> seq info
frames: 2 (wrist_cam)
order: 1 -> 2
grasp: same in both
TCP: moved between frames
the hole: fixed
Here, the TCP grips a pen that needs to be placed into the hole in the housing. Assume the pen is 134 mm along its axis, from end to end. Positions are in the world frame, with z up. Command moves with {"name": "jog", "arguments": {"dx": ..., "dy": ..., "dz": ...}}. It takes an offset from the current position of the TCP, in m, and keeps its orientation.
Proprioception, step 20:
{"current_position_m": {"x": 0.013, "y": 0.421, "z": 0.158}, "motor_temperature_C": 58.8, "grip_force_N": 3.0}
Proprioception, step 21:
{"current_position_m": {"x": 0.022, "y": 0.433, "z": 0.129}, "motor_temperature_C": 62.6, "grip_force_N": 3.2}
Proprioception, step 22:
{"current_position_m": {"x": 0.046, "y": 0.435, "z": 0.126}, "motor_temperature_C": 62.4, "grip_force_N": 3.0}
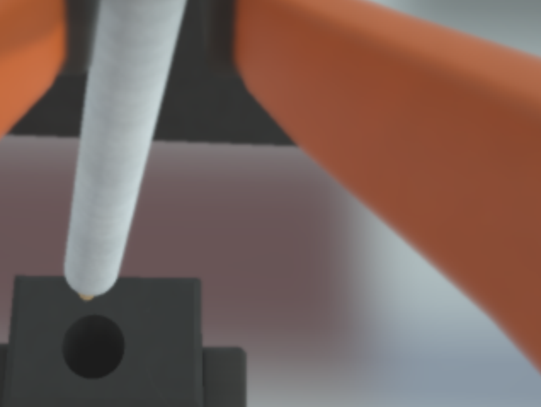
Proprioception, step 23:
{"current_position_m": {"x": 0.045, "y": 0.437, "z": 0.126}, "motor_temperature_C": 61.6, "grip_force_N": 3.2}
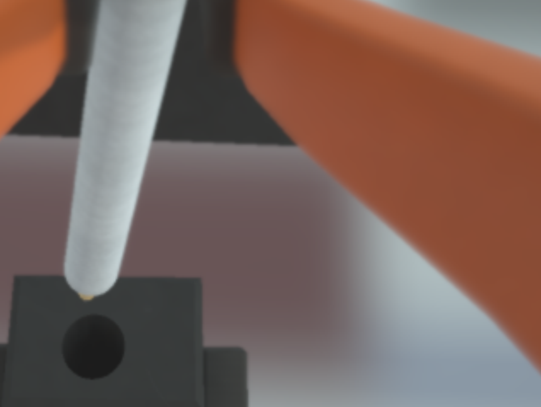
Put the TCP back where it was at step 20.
{"name": "jog", "arguments": {"dx": -0.032, "dy": -0.016, "dz": 0.032}}
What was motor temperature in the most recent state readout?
61.6 C
